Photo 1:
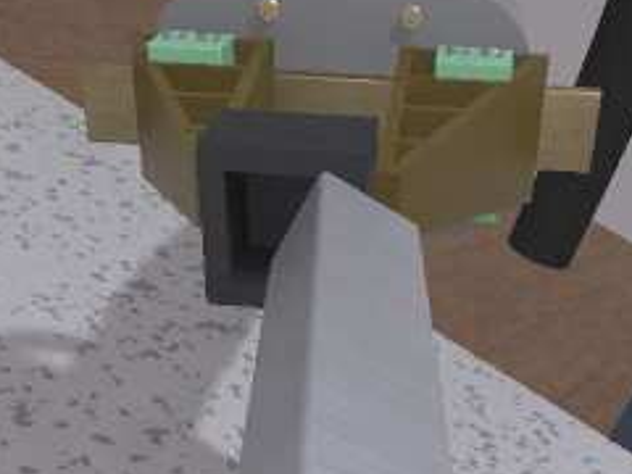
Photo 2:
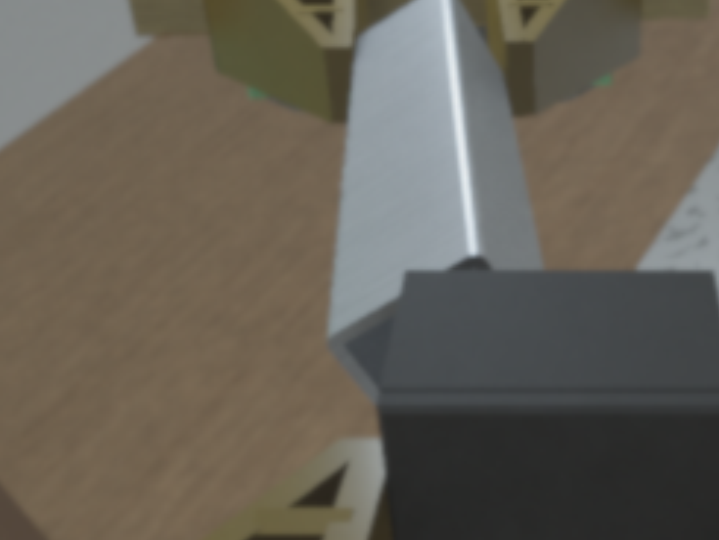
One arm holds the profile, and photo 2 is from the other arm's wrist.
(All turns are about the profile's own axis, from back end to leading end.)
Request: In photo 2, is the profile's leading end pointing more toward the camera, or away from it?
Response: Toward

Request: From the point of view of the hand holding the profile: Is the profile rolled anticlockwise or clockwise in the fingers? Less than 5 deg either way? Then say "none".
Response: Clockwise

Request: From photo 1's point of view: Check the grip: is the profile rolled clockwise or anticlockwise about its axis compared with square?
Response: Clockwise

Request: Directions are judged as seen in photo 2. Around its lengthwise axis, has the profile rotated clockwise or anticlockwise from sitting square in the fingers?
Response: Anticlockwise

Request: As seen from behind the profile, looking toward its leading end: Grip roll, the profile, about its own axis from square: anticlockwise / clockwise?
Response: Clockwise
